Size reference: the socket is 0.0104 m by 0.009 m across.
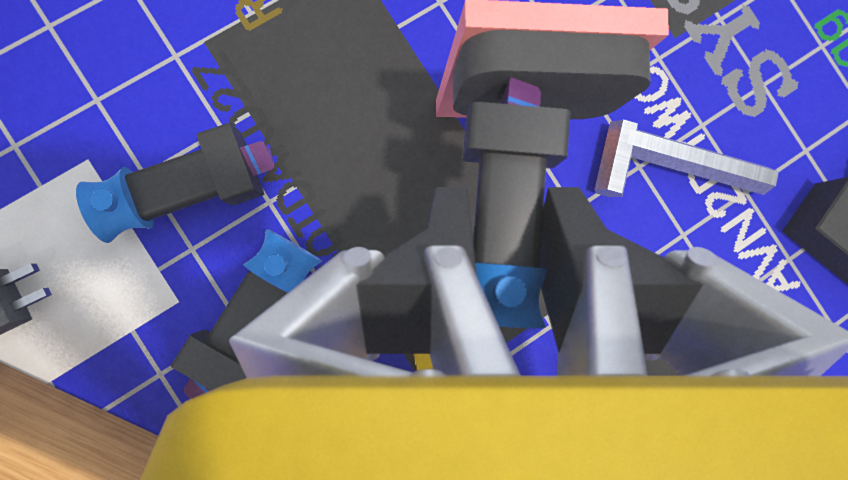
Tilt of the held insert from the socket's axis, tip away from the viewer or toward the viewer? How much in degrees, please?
Away, 1°
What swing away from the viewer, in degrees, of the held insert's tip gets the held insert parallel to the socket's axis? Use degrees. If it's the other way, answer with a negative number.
-1
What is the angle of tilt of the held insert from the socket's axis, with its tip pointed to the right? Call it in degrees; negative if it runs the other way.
5
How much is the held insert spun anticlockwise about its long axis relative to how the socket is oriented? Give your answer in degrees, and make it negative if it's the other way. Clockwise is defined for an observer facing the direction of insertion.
5
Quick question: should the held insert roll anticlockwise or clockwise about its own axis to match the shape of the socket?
Clockwise
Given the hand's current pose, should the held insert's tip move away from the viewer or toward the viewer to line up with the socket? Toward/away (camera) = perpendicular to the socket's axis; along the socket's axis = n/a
Away
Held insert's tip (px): [517, 85]
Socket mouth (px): [510, 93]
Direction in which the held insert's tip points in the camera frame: [0.08, -0.99, 0.07]
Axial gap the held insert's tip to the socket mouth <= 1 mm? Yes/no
Yes
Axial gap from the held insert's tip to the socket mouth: 0.4 mm
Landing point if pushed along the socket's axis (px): [517, 84]
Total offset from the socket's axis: 5.3 mm
